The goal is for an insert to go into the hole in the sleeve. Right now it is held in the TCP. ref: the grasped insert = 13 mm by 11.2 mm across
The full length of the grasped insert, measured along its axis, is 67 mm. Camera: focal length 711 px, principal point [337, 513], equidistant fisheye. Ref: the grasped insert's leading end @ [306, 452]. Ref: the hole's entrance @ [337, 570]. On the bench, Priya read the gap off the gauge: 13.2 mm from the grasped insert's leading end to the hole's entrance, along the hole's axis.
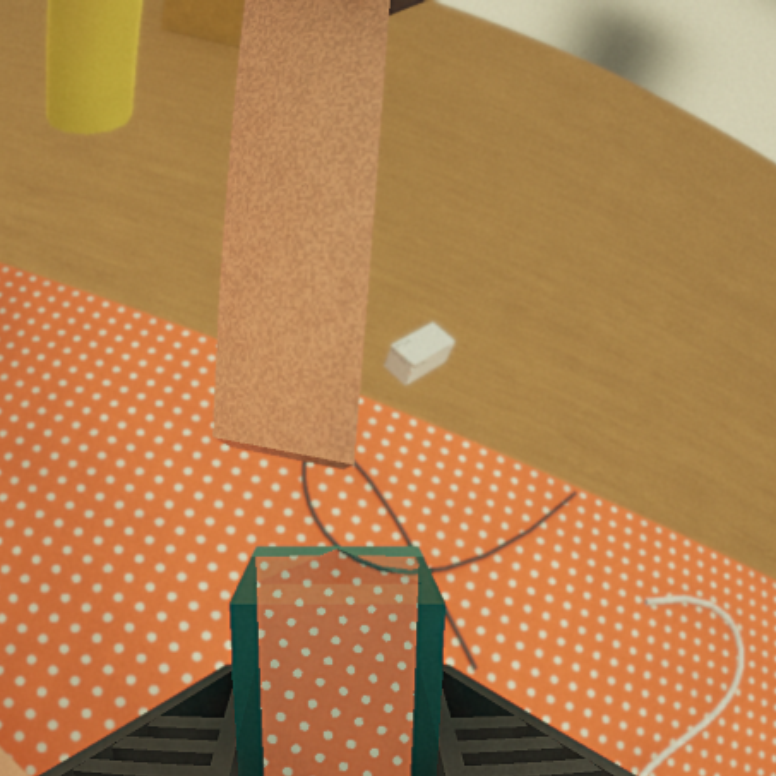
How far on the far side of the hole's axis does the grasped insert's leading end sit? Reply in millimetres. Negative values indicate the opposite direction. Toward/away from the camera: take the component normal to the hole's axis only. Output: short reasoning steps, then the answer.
Tip at [306, 452], hole at [337, 570]
Gap along the axis ≈ 13.2 mm
Pushed straight in, it lands at [307, 613]
Its miss has a component of 42.1 px nearer to the camera
Scale that way ≈ 3.25 px/mm
Offset = 42.1 / 3.25 = 13.0 mm
Answer: -13.0
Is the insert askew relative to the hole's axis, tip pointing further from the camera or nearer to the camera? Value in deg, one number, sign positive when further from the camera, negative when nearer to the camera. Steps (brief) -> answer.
If it were straight, the insert would be seen about 84° from end-on
It's seen about 79° from end-on
Its back end leans 84 - 79 = 5° nearer to the camera, so its tip points further from the camera
Answer: 5
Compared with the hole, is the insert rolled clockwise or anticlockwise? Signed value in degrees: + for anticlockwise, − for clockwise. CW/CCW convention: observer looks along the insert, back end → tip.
-31
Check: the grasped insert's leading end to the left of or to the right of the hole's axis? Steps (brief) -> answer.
Tip at [306, 452], hole at [337, 570]
Gap along the axis ≈ 13.2 mm
Pushed straight in, it lands at [307, 613]
Its miss has a component of 29.8 px to the left
Scale that way ≈ 10.98 px/mm
Offset = 29.8 / 10.98 = 2.7 mm
Answer: left
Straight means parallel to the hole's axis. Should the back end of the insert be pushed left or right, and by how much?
Left, 4°
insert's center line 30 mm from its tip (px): [334, 74]
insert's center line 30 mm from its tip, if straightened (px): [306, 85]
